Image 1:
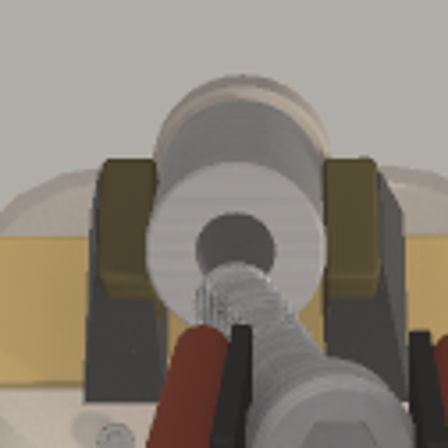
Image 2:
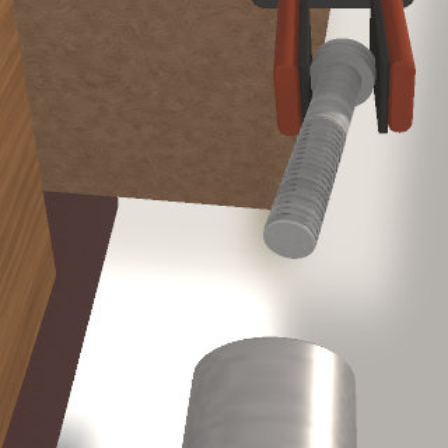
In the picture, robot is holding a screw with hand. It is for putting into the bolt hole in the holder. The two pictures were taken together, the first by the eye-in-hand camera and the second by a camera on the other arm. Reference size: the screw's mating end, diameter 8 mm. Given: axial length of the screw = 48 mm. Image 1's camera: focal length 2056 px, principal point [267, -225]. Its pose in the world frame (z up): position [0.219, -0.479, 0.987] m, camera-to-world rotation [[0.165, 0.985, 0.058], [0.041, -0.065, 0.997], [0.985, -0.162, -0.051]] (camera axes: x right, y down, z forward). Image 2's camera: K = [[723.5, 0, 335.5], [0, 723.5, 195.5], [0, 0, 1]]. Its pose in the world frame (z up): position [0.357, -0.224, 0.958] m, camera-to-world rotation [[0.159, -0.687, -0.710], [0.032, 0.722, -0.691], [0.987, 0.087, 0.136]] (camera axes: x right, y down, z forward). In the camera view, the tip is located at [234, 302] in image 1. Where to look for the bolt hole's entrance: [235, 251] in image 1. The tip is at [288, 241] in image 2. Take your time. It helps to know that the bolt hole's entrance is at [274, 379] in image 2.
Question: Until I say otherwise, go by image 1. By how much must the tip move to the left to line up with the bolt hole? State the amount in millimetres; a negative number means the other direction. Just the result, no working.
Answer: 0.3
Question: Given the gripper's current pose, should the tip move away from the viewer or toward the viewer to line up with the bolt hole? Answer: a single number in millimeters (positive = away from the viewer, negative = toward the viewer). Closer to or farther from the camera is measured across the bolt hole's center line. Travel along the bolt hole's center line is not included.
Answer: 2.1
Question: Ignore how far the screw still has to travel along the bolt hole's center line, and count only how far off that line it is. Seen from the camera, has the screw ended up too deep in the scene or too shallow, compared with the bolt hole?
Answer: Too shallow
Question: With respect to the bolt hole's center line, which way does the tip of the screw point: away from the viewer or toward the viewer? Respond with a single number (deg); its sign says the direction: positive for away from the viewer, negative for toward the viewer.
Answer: 5
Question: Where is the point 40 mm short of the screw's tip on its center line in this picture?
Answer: [317, 432]
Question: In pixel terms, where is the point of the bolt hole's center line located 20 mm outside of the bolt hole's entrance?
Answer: [230, 312]
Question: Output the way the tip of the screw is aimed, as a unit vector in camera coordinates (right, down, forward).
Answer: [-0.17, 0.01, 0.99]
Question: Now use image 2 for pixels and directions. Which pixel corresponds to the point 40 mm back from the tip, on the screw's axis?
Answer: [338, 87]
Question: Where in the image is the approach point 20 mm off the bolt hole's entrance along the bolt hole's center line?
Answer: [283, 249]
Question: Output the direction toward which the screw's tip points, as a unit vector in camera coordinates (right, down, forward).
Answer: [-0.18, 0.66, -0.73]
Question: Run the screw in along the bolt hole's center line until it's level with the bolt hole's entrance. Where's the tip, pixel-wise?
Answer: [280, 388]
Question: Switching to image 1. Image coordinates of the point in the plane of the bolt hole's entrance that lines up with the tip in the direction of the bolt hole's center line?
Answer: [240, 232]
